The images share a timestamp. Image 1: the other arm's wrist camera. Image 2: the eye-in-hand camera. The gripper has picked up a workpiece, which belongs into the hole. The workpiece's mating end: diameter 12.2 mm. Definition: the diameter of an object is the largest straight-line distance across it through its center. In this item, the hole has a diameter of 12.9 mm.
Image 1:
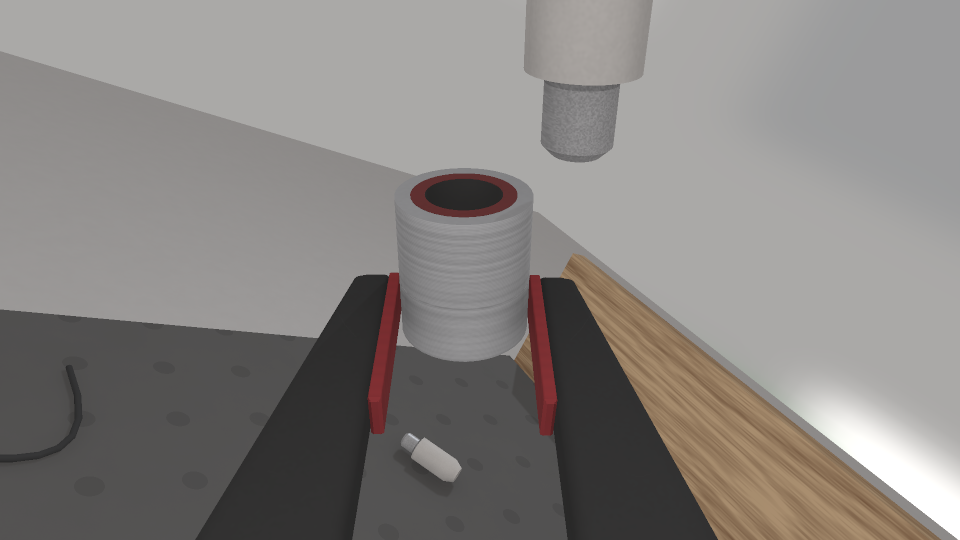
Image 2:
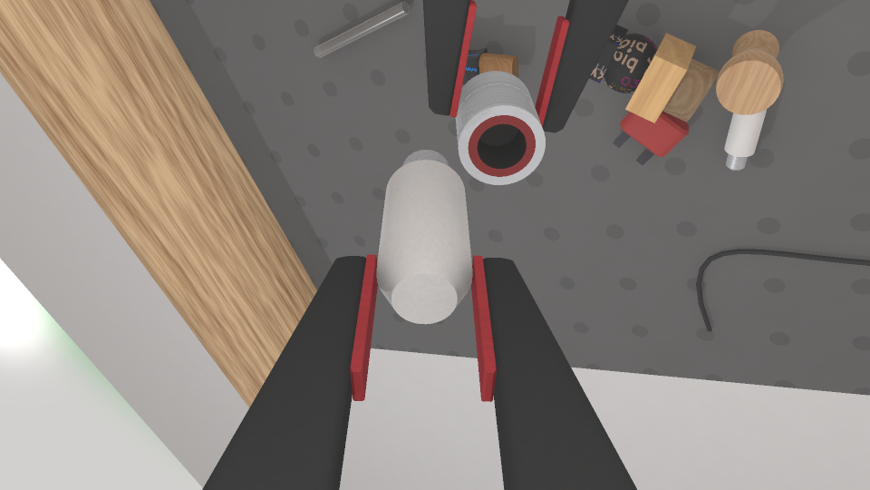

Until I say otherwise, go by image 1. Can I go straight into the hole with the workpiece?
No. Move the workpiece 1.8 cm left and 0.8 cm closer to the camera. Then guide it straight in.
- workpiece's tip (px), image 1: (575, 153)
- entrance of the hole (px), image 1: (464, 193)
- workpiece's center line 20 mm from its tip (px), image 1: (586, 30)
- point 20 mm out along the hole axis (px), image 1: (463, 70)
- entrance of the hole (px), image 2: (501, 146)
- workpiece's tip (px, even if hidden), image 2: (425, 167)
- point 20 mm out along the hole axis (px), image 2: (510, 184)
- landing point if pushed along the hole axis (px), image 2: (426, 159)
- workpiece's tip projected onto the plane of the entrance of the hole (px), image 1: (573, 178)
